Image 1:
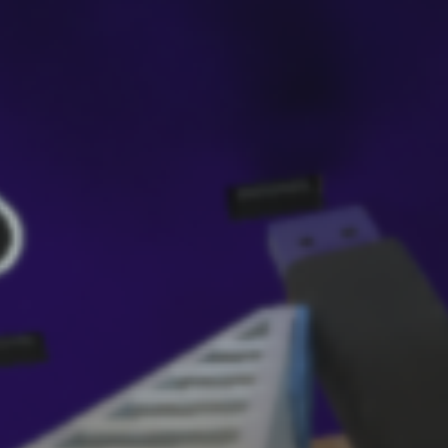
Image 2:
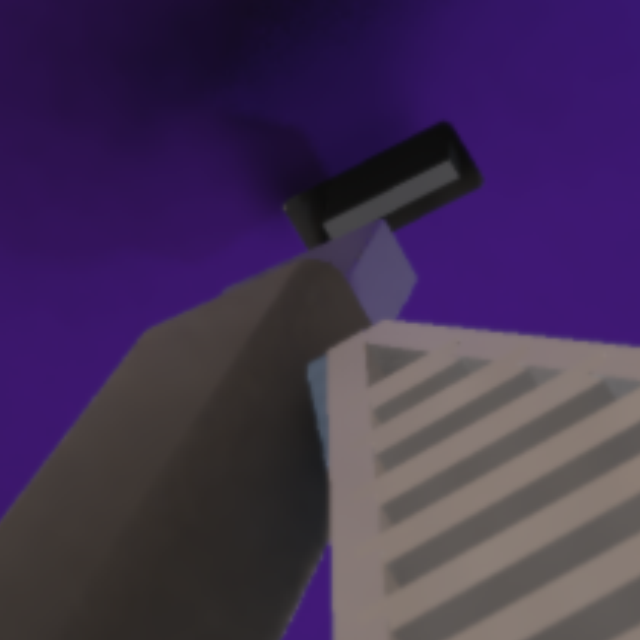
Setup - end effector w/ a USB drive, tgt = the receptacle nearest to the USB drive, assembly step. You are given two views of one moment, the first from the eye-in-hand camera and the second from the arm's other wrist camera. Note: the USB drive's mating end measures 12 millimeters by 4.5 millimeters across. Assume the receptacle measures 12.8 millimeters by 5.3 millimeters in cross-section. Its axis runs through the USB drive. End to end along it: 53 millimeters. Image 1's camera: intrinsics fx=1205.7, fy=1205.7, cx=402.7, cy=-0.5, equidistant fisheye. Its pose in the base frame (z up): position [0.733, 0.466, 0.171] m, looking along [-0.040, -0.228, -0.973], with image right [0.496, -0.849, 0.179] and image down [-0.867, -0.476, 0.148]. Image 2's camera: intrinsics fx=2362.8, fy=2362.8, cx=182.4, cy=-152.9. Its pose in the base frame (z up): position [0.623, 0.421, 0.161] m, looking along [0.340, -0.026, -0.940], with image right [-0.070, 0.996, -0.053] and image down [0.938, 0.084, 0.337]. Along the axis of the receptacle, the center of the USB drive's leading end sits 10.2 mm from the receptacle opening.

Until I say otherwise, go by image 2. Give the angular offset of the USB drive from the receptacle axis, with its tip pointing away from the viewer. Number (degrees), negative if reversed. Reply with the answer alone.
-1
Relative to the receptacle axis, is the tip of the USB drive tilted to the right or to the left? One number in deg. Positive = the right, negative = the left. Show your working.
Tip at x=319, y=284
30 mm back along its center line: x=175, y=515
If it were straight, that would be at x=277, y=524
The difference has a component of 102.8 px to the left
At about 19.98 px/mm, that's 102.8 / 19.98 = 5.1 mm
Its tail end leans asin(5.1 / 30) = 10° that way, so its tip points to the right
Answer: 10
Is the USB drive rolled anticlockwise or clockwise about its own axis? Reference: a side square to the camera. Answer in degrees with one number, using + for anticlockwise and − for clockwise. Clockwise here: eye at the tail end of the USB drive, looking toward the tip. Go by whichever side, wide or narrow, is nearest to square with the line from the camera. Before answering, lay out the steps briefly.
Across its tip, its midline runs from x=301, y=253 to x=336, y=315
Square to the camera, that would run from x=288, y=264 to x=350, y=304
So it's rolled about 31° clockwise
Answer: -31
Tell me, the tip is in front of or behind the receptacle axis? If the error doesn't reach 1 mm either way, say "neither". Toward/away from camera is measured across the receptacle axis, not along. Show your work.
Image 2: tip at x=319, y=284, receptacle at x=383, y=194
Image 1: tip at x=315, y=228, receptacle at x=275, y=198
Let g be the gap along the axis, d the offset away from image 2's camera, and s the offset to the right in image 2
s ≈ -3.2 mm
In image 2 it looks 6.0 mm out along the axis: 0.36 g + 0.93 d + 0.03 s = 6.0
In image 1 it looks 4.7 mm out along the axis: 0.44 g - 0.66 d - 0.61 s = 4.7
Solving: g = 10.2 mm, d = 2.6 mm
Answer: Behind
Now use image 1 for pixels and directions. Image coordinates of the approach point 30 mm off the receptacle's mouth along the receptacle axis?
x=301, y=317
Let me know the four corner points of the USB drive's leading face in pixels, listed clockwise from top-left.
x=267, y=223, x=360, y=203, x=363, y=233, x=270, y=254
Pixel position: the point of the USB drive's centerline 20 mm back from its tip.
x=367, y=320
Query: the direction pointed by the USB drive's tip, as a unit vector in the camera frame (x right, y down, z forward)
[-0.34, -0.34, 0.88]
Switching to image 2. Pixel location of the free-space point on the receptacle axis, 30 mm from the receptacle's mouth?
x=358, y=396
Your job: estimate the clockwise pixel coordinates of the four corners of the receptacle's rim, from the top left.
x=279, y=203, x=448, y=117, x=487, y=184, x=319, y=269
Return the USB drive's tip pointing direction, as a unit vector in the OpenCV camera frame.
[0.30, -0.22, 0.93]
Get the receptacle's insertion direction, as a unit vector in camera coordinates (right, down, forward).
[0.13, -0.22, 0.97]
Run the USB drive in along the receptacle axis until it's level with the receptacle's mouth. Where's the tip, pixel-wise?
x=329, y=223
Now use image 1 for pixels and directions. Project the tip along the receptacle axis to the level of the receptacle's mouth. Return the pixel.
x=306, y=193
